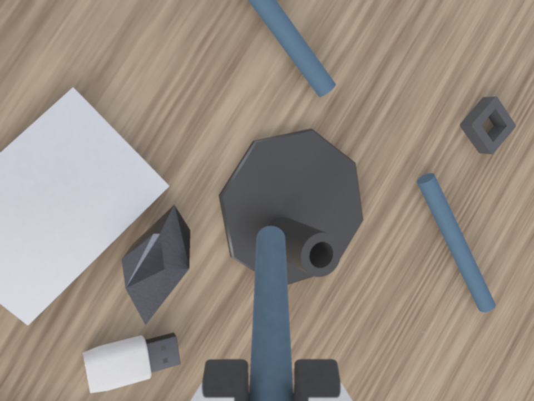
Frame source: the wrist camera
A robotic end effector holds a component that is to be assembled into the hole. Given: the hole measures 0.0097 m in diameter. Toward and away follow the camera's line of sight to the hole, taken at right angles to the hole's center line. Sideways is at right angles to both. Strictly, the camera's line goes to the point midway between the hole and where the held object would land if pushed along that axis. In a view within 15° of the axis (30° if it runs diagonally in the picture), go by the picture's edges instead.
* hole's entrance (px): (321, 254)
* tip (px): (270, 238)
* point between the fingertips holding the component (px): (271, 388)
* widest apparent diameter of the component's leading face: 29 px
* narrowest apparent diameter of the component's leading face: 25 px
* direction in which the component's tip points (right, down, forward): [0.00, -0.39, 0.92]
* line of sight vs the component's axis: 27 degrees
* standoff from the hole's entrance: 19.6 mm
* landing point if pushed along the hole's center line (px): (248, 227)
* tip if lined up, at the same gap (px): (349, 268)

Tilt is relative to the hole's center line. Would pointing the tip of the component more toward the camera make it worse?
No

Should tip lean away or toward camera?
toward

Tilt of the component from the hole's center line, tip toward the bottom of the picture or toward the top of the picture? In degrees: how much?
24 degrees up

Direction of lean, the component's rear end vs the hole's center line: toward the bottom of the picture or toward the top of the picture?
down

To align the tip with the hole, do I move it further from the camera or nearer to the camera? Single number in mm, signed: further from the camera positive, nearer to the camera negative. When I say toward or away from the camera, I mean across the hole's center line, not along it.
+30.3

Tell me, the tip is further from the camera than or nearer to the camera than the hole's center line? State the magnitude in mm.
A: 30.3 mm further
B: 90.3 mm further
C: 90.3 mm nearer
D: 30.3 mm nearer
D
